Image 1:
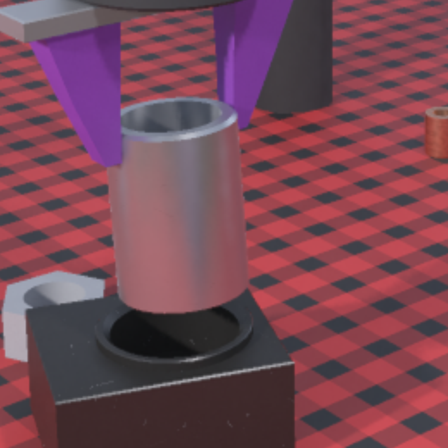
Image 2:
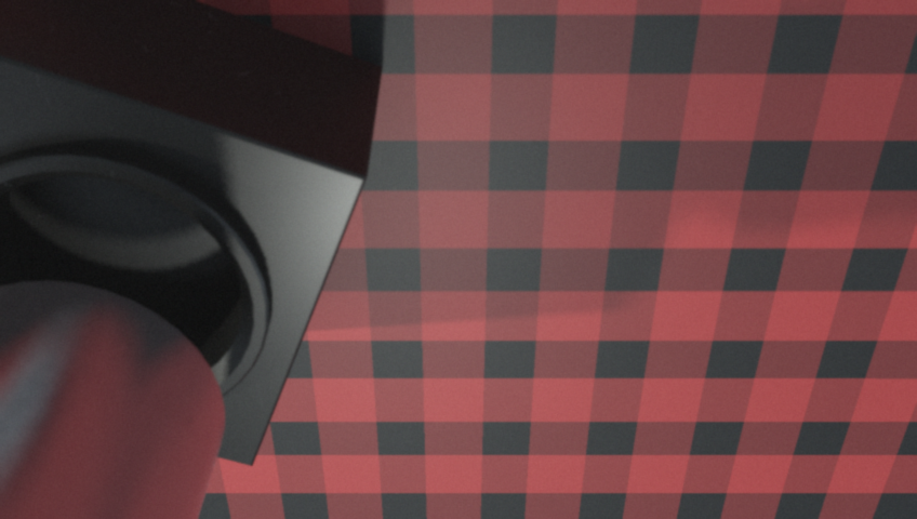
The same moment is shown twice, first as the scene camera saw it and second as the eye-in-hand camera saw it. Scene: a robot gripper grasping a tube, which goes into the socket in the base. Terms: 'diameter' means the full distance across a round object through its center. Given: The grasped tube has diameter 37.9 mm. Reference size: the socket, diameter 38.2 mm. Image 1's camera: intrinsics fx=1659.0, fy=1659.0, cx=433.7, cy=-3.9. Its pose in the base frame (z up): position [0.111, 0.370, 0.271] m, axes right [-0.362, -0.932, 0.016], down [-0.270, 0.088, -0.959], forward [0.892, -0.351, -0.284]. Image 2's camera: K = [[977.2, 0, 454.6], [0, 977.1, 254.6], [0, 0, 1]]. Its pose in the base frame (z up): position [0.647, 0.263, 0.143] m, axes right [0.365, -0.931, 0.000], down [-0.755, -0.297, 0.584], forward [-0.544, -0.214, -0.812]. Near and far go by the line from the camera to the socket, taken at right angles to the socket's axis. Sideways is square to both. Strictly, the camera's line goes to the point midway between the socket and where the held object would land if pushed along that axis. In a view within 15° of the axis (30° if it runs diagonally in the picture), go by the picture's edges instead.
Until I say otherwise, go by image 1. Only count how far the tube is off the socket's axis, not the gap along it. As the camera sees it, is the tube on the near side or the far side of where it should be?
the near side
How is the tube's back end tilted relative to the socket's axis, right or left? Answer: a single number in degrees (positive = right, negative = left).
-3
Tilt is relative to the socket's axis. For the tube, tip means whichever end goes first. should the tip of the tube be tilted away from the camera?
yes
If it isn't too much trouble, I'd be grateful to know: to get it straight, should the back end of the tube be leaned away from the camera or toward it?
Toward
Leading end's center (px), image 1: (184, 285)
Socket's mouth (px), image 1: (174, 323)
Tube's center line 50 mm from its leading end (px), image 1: (170, 122)
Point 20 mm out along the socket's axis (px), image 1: (172, 261)
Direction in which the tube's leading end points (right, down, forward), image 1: [0.04, 0.97, 0.24]
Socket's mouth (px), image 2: (100, 302)
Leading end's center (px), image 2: (77, 403)
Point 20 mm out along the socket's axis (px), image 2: (51, 405)
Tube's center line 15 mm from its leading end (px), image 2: (33, 488)
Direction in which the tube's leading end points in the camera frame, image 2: [0.01, -0.52, 0.85]
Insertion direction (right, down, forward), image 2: [0.00, -0.58, 0.81]
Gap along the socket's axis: 14 mm
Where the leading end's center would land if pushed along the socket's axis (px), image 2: (109, 332)
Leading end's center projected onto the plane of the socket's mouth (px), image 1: (185, 329)
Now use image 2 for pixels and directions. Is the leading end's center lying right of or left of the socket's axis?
Right
